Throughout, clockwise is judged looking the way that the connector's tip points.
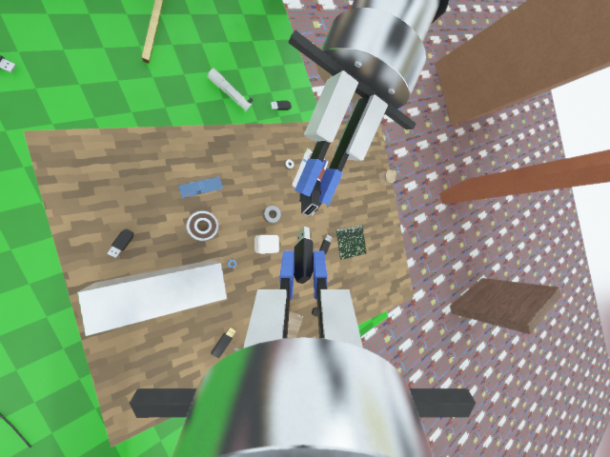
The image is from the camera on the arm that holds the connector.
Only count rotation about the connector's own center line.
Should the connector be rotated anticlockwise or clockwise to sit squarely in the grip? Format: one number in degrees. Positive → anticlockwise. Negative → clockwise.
+30
